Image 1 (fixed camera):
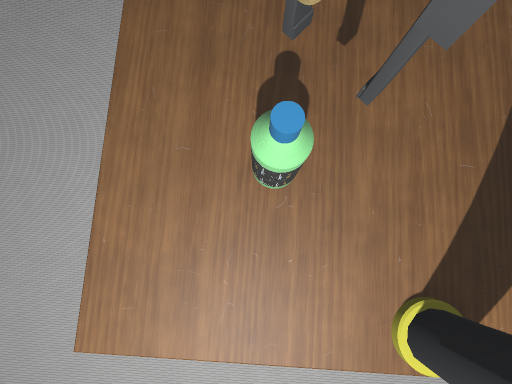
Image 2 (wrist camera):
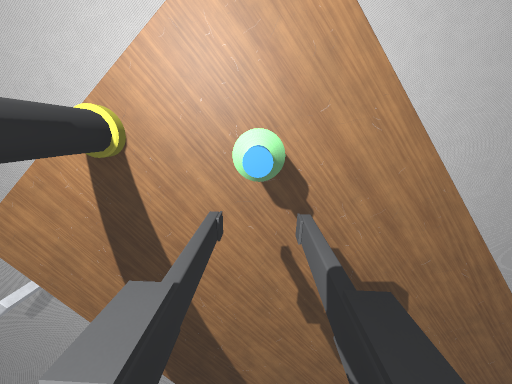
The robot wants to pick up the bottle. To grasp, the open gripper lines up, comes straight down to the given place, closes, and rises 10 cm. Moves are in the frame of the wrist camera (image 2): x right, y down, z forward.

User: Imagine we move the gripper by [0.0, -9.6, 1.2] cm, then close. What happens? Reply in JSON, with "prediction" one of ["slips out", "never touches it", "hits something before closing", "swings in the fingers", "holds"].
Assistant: {"prediction": "never touches it"}
